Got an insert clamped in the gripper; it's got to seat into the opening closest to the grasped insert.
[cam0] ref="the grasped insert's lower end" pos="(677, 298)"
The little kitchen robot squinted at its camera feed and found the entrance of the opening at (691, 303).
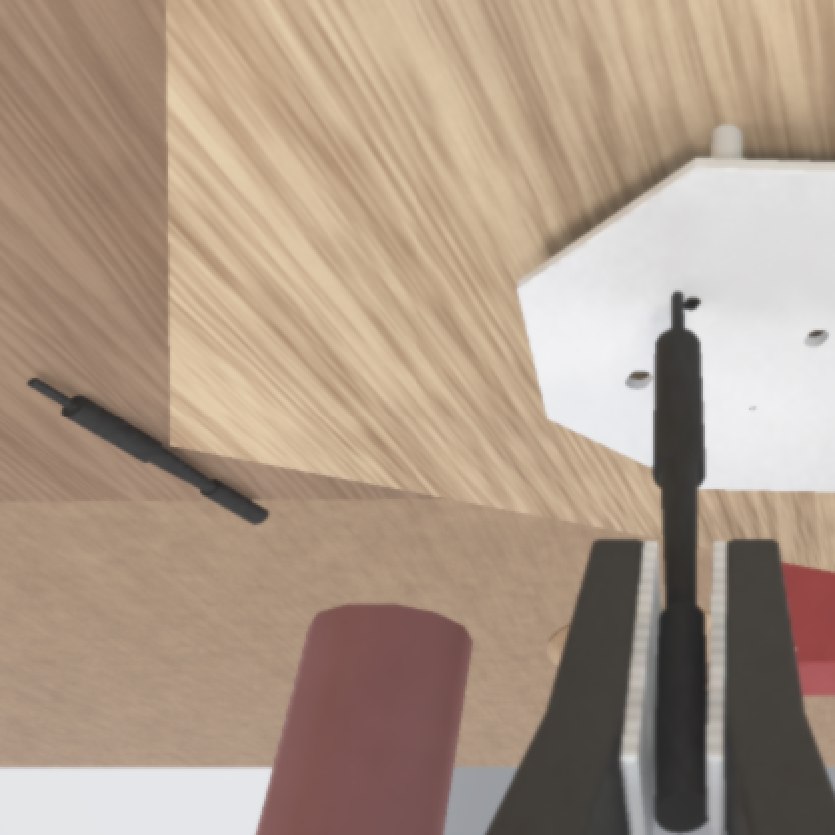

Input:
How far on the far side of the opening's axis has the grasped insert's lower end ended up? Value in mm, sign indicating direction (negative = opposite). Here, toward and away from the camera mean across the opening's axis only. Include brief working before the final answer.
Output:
Tip at (677, 298), opening at (691, 303)
Gap along the axis ≈ 0.7 mm
Pushed straight in, it lands at (677, 295)
Its miss has a component of 7.1 px to the near side
Scale that way ≈ 3.45 px/mm
Offset = 7.1 / 3.45 = 2.1 mm
=> -2.1
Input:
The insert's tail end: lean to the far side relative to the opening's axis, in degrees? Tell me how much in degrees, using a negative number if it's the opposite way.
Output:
-18
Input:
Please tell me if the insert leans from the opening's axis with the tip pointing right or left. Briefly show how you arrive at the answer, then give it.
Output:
Tip at (677, 298)
50 mm back along its center line: (680, 506)
If it were straight, that would be at (664, 568)
The difference has a component of 13.4 px right
At about 7.06 px/mm, that's 13.4 / 7.06 = 1.9 mm
Its tail end leans asin(1.9 / 50) = 2° that way, so its tip points left
=> left
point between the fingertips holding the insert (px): (688, 604)
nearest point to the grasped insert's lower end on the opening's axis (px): (691, 306)
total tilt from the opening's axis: 18°
